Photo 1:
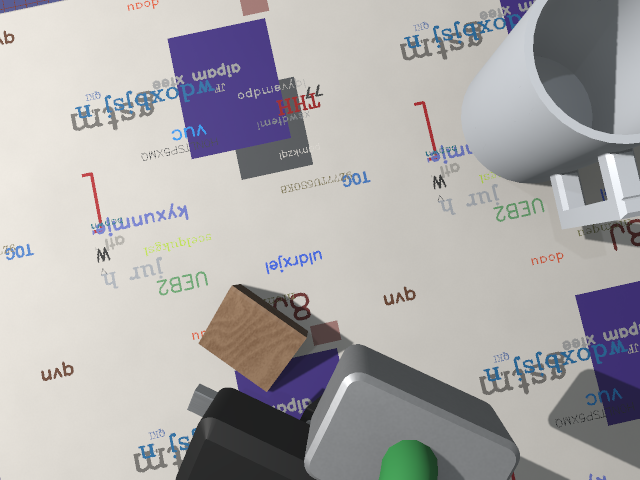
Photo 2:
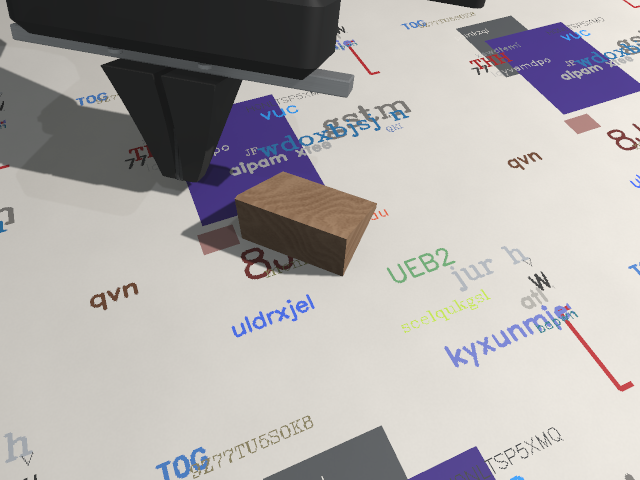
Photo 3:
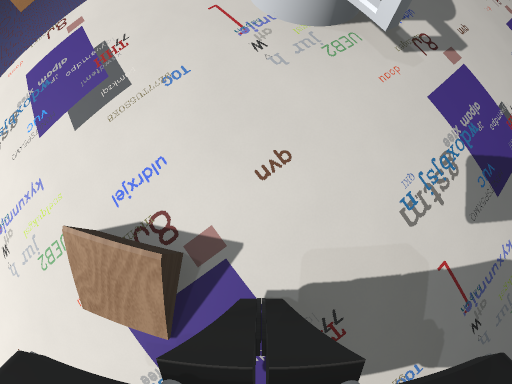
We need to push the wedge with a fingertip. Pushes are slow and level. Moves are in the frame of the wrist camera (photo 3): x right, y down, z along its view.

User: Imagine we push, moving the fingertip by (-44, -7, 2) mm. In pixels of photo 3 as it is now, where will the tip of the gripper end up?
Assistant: (151, 281)

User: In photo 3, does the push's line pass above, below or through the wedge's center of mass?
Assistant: Through it

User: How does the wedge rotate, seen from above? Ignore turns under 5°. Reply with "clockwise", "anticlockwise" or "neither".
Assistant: neither

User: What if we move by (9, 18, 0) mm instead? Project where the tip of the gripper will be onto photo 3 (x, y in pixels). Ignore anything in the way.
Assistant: (283, 344)

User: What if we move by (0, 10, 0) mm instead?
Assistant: (261, 329)

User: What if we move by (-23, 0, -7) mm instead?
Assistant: (198, 311)
